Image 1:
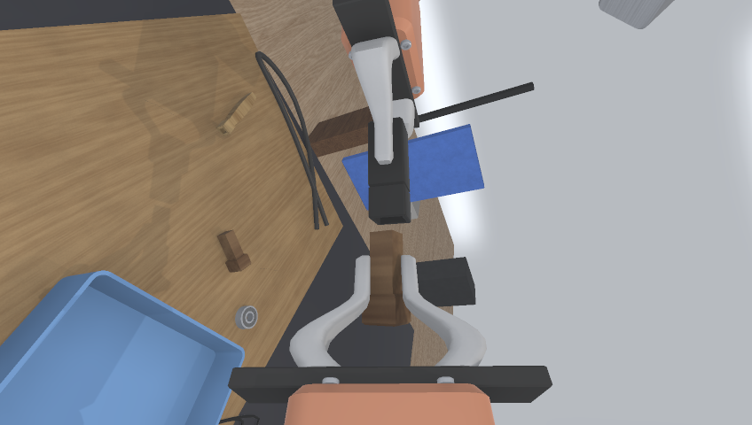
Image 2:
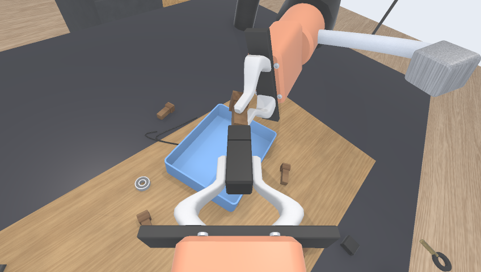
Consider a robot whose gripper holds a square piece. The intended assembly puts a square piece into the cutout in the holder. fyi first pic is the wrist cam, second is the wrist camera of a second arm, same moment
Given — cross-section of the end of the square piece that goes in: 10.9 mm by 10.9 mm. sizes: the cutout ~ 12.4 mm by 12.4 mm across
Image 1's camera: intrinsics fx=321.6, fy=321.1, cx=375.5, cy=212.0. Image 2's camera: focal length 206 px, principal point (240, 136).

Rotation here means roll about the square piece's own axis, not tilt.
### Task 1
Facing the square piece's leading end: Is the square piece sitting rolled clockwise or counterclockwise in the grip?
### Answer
Clockwise
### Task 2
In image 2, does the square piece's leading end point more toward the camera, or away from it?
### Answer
Toward
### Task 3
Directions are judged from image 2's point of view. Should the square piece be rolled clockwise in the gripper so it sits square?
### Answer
No
